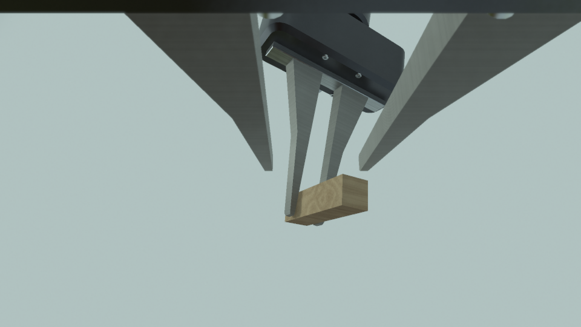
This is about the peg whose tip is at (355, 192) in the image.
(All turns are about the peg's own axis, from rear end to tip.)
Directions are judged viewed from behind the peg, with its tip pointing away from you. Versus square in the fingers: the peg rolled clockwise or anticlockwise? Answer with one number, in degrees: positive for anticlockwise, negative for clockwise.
-7

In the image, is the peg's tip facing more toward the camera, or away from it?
Toward
